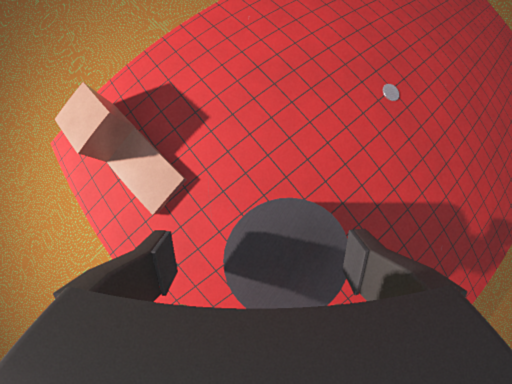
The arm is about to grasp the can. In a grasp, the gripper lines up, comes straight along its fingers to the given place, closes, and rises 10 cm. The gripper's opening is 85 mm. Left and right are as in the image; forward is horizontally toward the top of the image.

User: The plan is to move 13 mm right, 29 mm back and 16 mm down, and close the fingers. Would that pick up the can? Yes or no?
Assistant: No
